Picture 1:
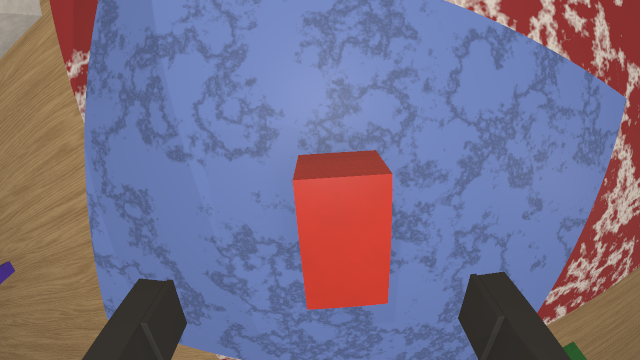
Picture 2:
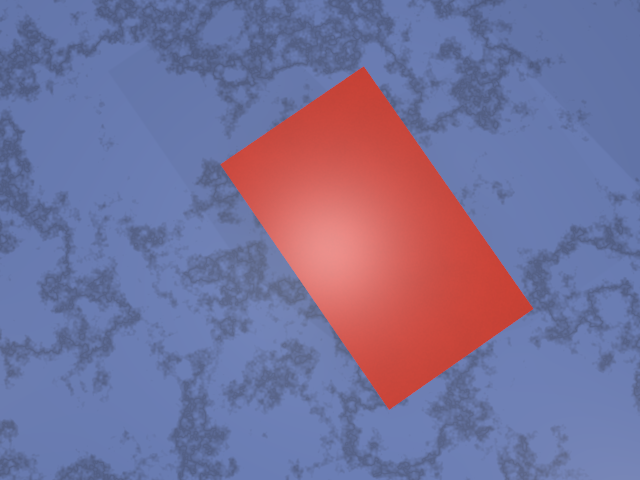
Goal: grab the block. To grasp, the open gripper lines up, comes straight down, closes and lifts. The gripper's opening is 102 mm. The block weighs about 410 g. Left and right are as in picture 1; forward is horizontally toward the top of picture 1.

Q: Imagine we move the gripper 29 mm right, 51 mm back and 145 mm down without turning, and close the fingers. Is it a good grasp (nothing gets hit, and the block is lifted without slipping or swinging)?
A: Yes.

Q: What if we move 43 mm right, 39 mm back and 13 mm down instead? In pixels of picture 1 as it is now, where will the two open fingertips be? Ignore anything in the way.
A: (303, 353) and (510, 330)

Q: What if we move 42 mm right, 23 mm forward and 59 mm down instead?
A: (302, 186) and (497, 181)
